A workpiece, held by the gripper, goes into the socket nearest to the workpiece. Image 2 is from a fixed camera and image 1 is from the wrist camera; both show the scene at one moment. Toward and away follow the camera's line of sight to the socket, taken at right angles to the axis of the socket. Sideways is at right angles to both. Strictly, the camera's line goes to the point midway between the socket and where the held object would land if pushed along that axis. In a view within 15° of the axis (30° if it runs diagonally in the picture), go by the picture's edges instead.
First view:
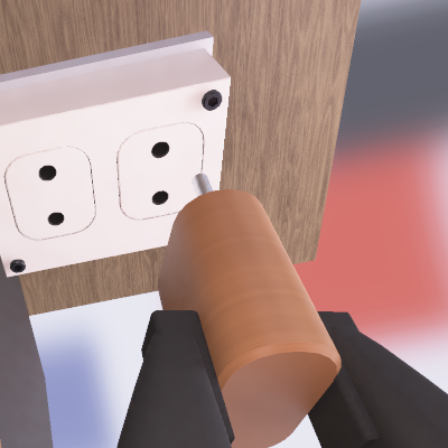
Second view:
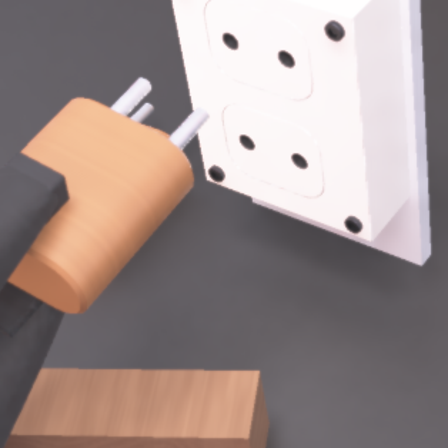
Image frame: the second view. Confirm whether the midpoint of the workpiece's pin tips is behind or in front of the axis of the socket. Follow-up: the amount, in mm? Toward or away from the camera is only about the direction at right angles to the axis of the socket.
behind, 4 mm

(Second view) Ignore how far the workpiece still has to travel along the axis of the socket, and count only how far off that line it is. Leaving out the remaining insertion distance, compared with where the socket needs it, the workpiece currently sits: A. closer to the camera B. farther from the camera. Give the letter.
B

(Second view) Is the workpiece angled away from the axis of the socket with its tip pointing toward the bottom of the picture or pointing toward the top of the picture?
up

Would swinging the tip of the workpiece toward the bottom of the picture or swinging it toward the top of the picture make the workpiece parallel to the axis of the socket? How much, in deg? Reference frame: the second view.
down, 4°

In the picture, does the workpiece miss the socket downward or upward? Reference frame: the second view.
It misses upward in the picture.

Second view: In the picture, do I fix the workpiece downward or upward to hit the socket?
Fix it downward in the picture.

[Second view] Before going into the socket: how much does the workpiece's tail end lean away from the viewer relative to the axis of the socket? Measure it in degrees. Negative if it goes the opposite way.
4

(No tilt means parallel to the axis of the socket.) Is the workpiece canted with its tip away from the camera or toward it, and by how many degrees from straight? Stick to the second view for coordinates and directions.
Tip toward the camera, 4°

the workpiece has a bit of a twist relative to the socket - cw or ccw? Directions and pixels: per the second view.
cw

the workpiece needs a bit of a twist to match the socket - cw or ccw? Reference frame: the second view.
ccw
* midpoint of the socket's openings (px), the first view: (160, 174)
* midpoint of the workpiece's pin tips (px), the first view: (190, 207)
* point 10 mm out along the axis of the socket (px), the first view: (168, 191)
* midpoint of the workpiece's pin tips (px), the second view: (174, 97)
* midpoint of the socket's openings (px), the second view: (258, 50)
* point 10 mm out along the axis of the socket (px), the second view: (237, 69)
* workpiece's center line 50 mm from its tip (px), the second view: (56, 225)
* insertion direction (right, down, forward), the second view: [0.51, -0.61, 0.61]
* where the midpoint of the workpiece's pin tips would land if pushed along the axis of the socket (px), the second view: (236, 40)
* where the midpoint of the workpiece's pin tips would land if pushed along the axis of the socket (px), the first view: (163, 155)

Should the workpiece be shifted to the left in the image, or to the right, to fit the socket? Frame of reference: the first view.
It should be shifted to the left.
